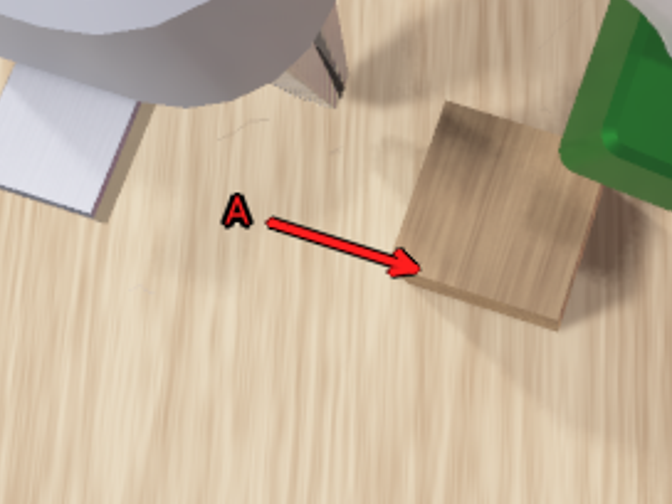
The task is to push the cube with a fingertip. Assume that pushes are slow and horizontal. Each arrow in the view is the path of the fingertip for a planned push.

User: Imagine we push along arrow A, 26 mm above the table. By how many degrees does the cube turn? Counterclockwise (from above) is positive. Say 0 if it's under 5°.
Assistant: 13

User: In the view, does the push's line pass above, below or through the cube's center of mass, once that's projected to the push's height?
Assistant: Below it

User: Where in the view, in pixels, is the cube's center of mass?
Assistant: (504, 221)

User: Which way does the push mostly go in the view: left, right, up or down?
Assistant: right

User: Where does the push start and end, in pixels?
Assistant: From (271, 222) to (414, 268)
